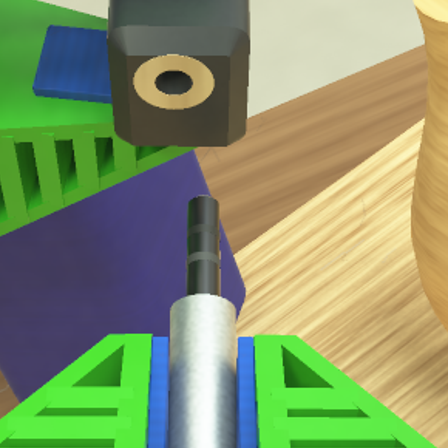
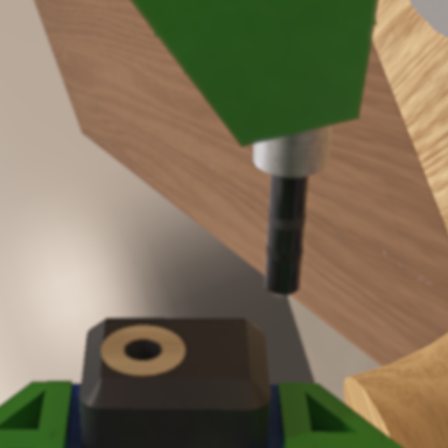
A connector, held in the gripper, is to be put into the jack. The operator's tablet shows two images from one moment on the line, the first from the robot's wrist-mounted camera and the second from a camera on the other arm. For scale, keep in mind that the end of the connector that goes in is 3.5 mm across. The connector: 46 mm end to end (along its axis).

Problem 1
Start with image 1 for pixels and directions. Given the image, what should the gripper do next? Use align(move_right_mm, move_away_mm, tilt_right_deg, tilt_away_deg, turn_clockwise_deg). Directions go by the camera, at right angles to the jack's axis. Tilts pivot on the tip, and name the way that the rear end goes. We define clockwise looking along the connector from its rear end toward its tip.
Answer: align(-3.3, -13.4, 0, 0, 0)
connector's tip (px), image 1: (203, 201)
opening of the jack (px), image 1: (173, 82)
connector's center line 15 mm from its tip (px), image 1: (202, 319)
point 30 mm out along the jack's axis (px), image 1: (168, 337)
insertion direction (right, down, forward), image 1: [0.00, -0.86, 0.51]
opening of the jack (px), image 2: (143, 350)
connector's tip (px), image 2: (281, 290)
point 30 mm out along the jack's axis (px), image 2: (139, 57)
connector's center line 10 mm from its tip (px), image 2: (288, 198)
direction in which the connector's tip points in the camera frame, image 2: [0.01, 0.80, 0.61]
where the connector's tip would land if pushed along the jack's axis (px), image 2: (278, 333)
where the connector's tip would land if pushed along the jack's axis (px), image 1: (203, 164)
